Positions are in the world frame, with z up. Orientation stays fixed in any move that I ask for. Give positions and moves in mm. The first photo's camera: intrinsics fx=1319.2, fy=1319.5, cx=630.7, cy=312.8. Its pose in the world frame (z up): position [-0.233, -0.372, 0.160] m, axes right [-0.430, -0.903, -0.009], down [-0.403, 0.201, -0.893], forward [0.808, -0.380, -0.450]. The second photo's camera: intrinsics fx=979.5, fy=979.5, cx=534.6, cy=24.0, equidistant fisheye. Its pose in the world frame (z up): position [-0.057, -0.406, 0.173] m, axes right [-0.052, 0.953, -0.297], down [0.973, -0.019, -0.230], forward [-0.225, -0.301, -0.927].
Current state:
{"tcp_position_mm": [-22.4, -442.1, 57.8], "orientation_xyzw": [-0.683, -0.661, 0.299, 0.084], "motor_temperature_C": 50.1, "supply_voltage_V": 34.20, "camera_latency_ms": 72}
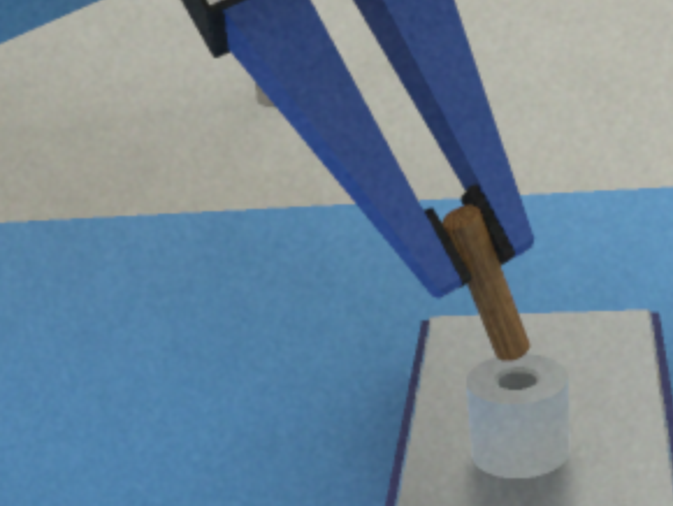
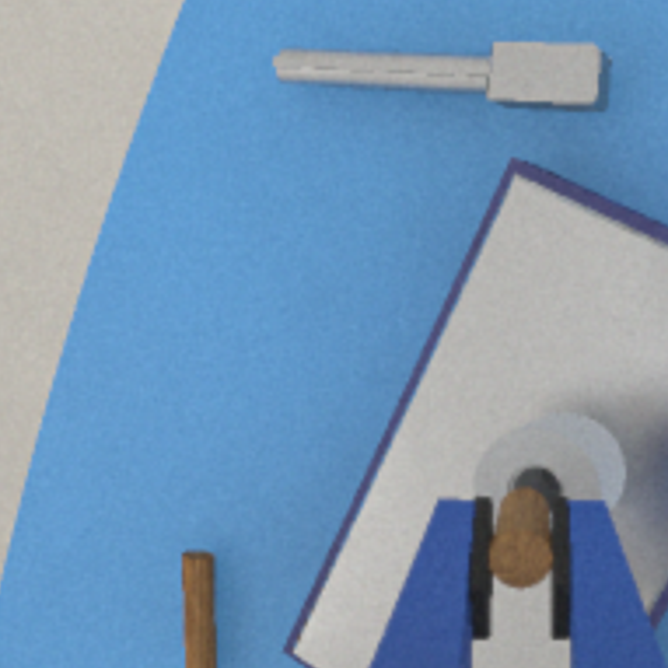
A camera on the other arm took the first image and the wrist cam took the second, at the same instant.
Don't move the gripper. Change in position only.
[0.0, 0.0, 0.0]

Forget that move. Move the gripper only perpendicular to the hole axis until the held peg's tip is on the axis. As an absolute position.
[-24.0, -442.1, 57.8]

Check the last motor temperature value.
50.1 C
